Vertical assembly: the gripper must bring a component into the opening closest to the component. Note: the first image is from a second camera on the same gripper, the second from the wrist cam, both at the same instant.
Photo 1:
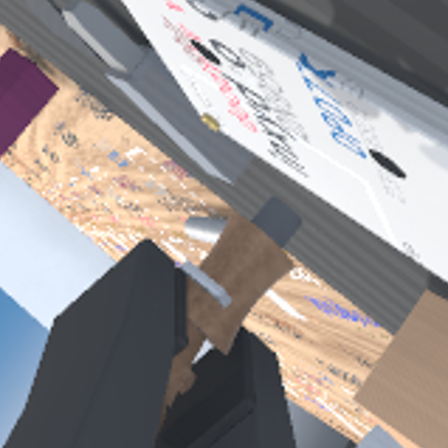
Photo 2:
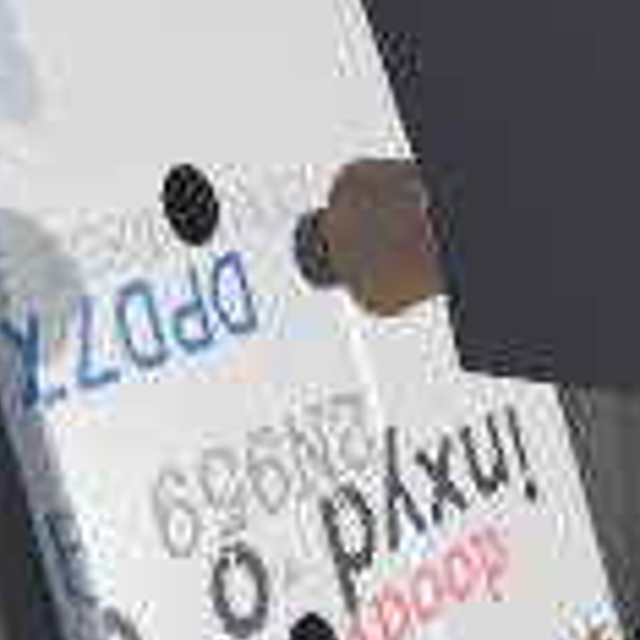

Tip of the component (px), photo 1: [287, 209]
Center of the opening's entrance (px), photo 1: [387, 164]
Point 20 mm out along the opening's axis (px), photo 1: [310, 272]
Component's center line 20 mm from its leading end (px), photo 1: [198, 319]
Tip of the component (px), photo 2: [317, 250]
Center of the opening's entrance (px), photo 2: [191, 205]
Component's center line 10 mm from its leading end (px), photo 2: [425, 227]
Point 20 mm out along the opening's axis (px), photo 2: [392, 150]
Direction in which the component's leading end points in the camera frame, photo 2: [-0.85, 0.19, 0.49]
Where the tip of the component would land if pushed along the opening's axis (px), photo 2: [160, 289]
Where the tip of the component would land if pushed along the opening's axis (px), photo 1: [347, 126]
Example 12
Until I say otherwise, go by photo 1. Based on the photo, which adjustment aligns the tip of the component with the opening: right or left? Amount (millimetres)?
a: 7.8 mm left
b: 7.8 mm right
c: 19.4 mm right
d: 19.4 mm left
b
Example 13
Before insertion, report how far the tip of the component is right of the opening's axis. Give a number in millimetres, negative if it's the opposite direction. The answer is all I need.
-7.8
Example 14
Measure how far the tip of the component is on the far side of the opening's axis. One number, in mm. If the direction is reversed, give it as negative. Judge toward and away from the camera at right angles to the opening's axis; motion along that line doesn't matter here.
-3.6
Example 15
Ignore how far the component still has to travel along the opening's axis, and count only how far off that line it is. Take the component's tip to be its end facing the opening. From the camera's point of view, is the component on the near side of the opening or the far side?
The near side.
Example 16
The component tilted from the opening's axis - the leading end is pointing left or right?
Right
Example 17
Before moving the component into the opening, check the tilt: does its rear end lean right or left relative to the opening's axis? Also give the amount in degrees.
Left, 2.1°
